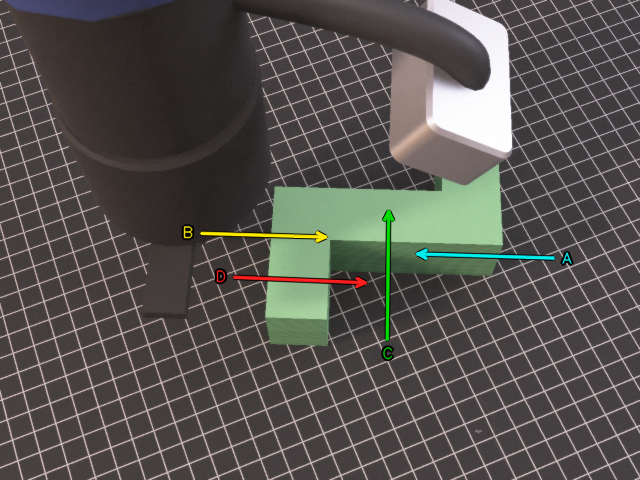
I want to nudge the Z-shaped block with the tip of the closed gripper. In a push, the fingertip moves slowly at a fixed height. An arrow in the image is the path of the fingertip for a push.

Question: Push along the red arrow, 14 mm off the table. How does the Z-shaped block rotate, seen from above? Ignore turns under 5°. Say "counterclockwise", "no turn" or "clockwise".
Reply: counterclockwise
